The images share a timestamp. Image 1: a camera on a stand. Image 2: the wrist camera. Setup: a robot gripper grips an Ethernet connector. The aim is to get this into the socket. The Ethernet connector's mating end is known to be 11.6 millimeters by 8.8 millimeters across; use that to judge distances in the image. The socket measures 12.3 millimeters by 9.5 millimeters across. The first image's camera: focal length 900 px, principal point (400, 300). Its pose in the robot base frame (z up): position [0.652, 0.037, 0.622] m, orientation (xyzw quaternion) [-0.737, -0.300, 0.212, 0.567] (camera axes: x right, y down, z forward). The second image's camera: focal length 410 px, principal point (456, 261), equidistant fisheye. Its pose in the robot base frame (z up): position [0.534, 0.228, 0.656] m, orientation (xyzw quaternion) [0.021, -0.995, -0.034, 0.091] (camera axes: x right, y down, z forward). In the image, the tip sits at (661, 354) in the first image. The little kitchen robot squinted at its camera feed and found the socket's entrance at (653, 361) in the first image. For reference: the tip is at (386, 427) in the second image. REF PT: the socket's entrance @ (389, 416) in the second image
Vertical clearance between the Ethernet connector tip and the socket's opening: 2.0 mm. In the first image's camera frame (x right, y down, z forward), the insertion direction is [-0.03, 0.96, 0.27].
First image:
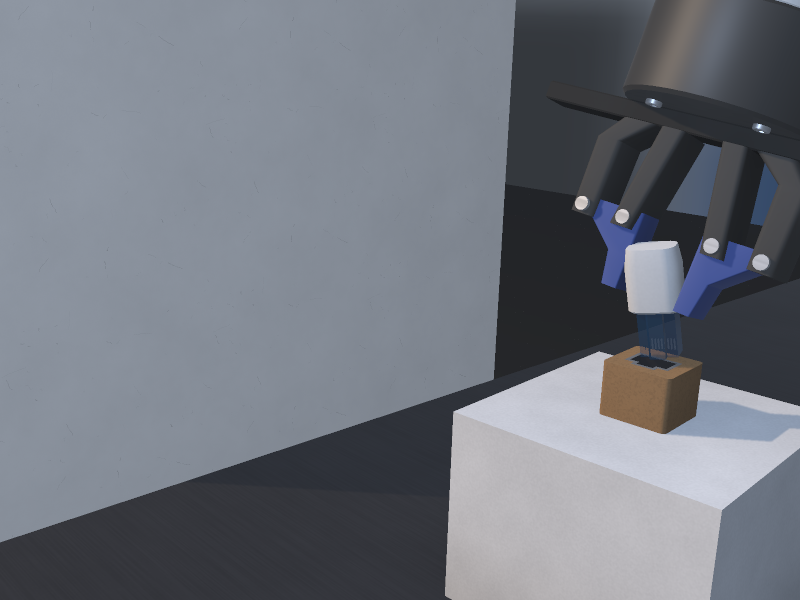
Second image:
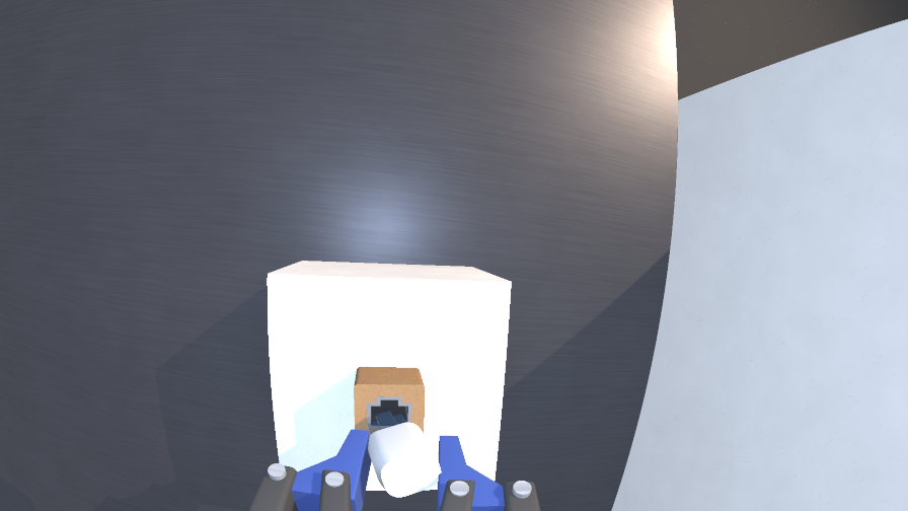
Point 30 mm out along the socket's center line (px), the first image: (663, 268)
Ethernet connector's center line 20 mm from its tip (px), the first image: (656, 293)
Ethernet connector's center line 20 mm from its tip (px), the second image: (399, 451)
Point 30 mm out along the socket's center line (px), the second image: (393, 463)
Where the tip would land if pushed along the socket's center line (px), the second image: (386, 424)
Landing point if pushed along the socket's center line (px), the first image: (661, 360)
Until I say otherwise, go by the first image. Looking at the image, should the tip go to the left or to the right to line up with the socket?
Left
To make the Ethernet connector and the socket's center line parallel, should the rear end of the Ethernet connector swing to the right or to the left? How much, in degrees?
10.6° right
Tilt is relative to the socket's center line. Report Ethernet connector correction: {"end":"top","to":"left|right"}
{"end":"top","to":"right"}
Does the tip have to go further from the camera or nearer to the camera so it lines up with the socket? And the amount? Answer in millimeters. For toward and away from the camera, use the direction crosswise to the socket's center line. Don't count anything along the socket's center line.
2.6 mm nearer
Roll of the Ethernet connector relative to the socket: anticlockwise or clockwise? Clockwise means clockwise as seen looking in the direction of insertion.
Anticlockwise
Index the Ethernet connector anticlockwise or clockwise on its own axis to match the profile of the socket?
Clockwise
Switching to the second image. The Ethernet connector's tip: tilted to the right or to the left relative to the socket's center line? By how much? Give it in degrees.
9.0° left
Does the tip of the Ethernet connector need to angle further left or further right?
Further right
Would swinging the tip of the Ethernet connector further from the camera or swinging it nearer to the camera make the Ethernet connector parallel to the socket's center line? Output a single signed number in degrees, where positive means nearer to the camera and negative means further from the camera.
6.0
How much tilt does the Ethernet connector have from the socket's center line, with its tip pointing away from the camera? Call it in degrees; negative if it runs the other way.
6.0
